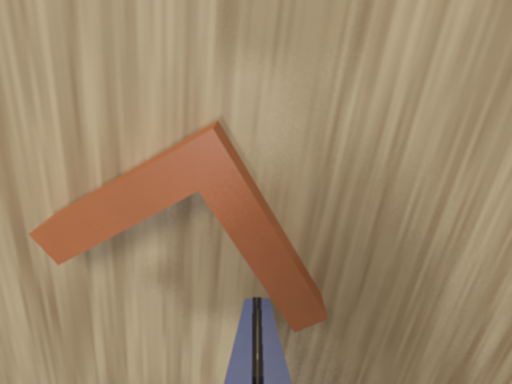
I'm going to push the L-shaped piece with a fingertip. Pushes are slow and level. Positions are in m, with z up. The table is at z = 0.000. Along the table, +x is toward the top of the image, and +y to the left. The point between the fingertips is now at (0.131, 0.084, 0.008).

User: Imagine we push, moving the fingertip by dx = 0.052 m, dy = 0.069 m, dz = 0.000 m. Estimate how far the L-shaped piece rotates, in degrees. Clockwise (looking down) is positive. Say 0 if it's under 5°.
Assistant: 25

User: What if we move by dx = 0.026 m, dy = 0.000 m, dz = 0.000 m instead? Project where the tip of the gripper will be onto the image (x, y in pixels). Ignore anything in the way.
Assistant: (257, 251)

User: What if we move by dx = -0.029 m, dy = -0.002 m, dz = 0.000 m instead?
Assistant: (261, 357)

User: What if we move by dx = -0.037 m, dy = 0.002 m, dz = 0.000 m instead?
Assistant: (251, 370)

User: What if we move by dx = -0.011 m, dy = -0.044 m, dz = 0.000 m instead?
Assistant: (360, 326)
